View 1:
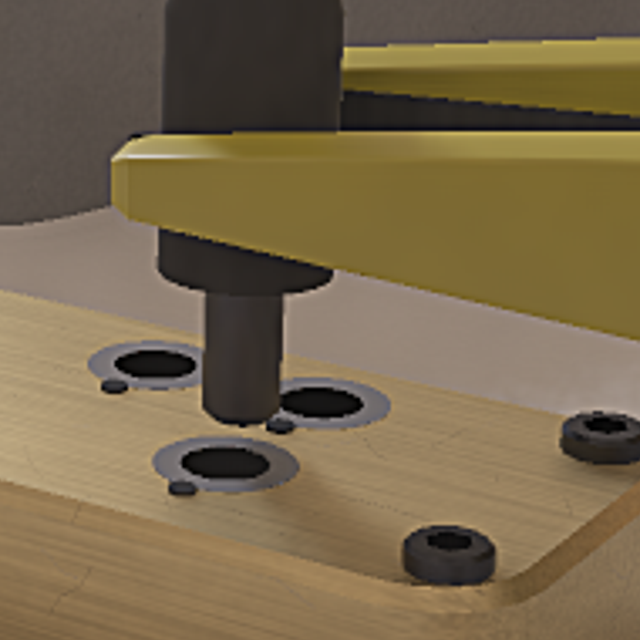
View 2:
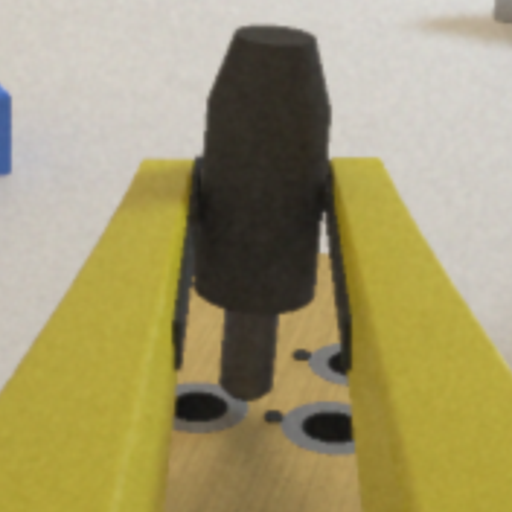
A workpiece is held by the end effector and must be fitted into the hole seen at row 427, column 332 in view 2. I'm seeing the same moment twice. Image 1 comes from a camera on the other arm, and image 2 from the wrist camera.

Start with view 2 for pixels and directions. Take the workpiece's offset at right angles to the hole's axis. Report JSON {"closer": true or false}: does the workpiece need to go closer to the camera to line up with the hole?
{"closer": true}

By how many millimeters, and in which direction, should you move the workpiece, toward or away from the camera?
3 mm toward the camera

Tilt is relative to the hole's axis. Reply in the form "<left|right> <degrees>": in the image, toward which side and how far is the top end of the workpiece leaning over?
right 3

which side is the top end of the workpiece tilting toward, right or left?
right

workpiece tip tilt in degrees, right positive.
-3

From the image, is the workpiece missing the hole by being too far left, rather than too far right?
Yes
